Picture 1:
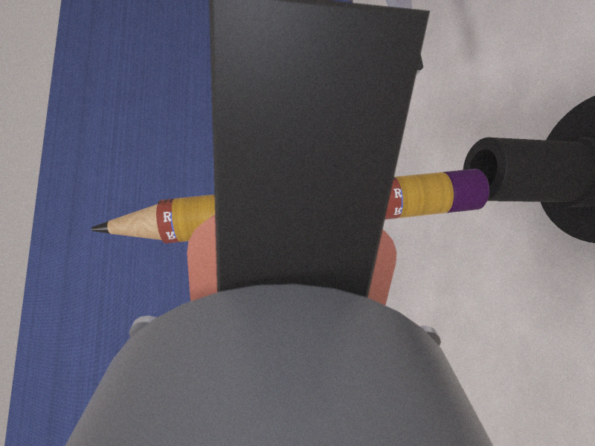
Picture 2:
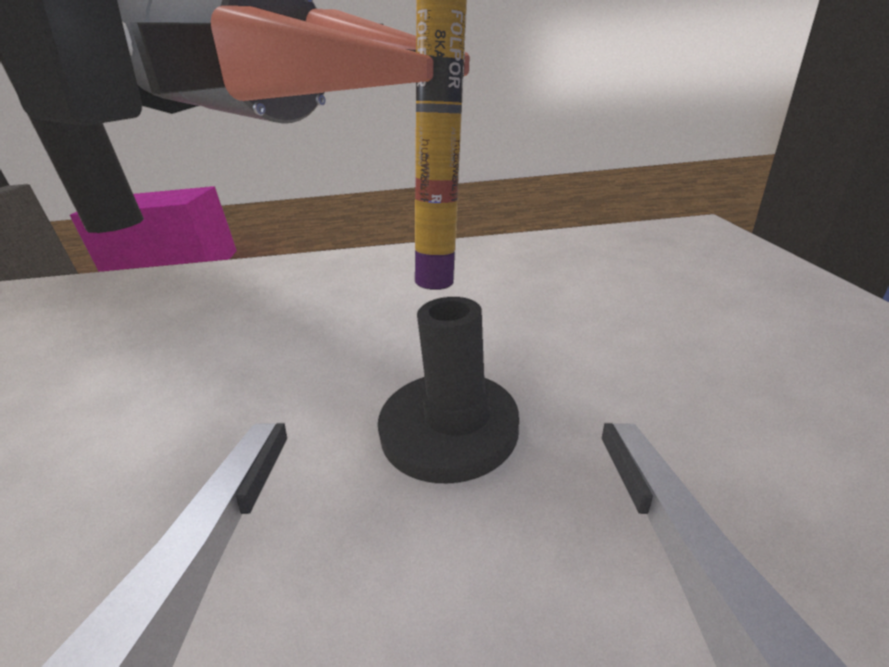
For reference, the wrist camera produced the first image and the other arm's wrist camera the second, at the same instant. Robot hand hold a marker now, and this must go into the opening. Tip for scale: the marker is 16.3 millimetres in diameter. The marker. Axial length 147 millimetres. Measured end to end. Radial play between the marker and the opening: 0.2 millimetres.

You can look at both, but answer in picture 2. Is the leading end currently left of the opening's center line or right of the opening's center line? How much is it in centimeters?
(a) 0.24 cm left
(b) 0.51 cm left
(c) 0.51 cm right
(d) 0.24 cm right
b
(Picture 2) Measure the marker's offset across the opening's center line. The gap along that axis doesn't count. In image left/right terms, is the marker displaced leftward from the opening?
Yes
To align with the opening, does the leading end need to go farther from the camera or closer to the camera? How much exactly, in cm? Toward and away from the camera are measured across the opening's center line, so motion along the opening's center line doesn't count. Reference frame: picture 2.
1.03 cm closer
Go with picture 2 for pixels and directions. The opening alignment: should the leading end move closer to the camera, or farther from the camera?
closer
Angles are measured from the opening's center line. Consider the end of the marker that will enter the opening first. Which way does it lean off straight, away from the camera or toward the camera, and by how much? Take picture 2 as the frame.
Toward the camera, 5°
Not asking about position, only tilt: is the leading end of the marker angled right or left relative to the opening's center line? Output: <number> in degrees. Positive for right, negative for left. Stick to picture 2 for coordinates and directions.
-7
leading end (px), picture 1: (478,189)
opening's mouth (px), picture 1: (482,169)
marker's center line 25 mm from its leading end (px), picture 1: (417,195)
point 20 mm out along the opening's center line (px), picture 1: (439,168)
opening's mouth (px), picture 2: (449,310)
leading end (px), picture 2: (434,284)
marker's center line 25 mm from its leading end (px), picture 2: (435,223)
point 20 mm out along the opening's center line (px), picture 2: (445,264)
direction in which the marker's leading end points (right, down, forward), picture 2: [-0.04, 0.90, 0.44]
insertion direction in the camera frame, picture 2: [0.08, 0.85, 0.52]
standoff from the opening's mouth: 0.76 cm
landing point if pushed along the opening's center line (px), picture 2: (435,300)
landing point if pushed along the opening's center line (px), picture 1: (494,189)
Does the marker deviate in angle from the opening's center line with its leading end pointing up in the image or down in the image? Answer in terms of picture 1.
up
